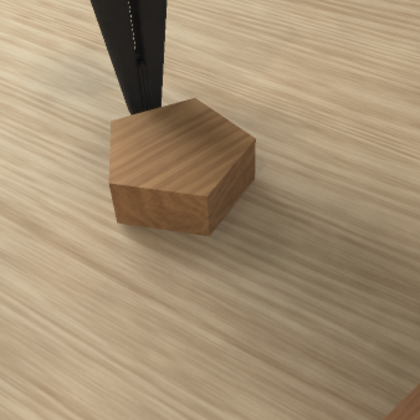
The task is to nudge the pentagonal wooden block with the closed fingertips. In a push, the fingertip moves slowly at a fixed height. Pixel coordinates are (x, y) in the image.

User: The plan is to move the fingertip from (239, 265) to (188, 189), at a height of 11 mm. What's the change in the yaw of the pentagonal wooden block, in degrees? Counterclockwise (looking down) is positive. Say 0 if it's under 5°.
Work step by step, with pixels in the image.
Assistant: In the image, it goes mostly up.
The center of mass is at (177, 165).
The push's line passes through the center of mass.
Pushing up, through the center of mass, slides it with almost no turn.
Answer: 0
